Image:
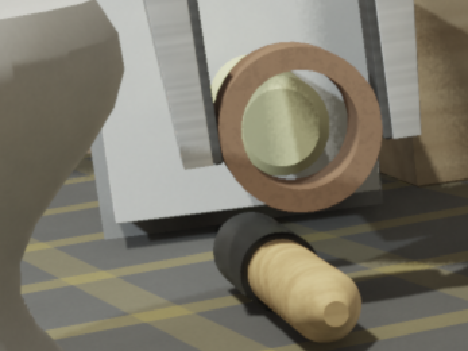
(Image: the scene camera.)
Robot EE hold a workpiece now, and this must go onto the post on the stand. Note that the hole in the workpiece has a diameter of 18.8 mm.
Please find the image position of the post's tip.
(281, 127)
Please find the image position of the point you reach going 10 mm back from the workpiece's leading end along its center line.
(298, 127)
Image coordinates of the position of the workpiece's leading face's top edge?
(289, 41)
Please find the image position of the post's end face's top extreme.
(280, 88)
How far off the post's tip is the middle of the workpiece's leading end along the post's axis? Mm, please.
Can't tell exactly when looking along the axis: probably 0 to 25 mm. A side view would help.
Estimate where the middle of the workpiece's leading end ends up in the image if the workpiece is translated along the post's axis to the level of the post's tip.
(279, 110)
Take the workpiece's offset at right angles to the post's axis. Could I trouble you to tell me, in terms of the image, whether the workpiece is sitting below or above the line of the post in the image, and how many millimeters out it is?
Above, 3.0 mm
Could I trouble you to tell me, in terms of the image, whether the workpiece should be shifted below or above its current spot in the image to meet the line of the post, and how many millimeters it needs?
Below, 3.0 mm
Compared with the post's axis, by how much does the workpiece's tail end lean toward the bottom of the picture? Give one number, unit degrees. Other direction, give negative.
-1
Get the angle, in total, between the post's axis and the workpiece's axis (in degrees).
1
